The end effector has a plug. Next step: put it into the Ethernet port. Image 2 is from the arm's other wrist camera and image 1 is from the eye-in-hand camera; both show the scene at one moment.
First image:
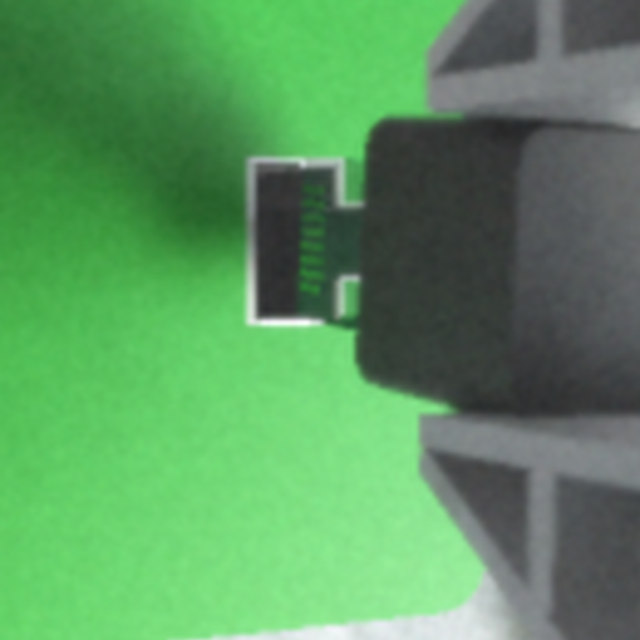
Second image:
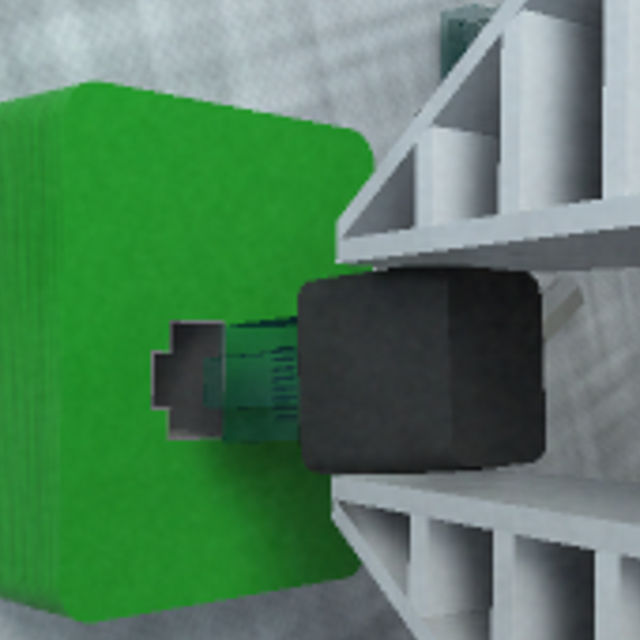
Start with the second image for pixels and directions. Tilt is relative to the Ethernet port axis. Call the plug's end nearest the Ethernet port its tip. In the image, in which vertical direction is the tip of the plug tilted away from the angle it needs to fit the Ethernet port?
Down

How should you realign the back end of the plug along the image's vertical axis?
Tilt it down

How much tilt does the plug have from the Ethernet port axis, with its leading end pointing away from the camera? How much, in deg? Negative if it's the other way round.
2.0

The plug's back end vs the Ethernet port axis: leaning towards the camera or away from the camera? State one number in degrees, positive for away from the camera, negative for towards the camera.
-2.0

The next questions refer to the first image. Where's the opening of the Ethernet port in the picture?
(295,242)

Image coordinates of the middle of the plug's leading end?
(340,238)

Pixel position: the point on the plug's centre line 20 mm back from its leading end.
(484,257)

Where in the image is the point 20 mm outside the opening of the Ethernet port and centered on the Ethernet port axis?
(417,237)

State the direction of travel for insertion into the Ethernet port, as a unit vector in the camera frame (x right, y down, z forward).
[-0.48, 0.01, 0.88]

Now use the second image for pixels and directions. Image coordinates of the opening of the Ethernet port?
(196,379)

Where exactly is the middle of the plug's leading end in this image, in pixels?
(245,384)

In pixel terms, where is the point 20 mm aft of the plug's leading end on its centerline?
(385,374)

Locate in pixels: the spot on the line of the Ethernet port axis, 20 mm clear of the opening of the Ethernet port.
(329,386)

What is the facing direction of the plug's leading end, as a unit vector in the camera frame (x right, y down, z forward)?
[-0.69, 0.06, 0.72]

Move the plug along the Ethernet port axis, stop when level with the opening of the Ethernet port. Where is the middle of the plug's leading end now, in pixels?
(196,381)

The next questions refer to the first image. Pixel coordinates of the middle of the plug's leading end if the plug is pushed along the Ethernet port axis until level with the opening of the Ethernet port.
(296,239)

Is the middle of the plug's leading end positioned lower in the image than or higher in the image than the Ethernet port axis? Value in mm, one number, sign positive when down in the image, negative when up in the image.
-0.2

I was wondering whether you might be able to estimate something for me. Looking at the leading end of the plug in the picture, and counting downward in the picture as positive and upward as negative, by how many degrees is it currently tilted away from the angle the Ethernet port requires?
-4.5°

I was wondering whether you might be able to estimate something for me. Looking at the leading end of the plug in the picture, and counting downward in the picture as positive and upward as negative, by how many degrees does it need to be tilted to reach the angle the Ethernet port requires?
+4.5°
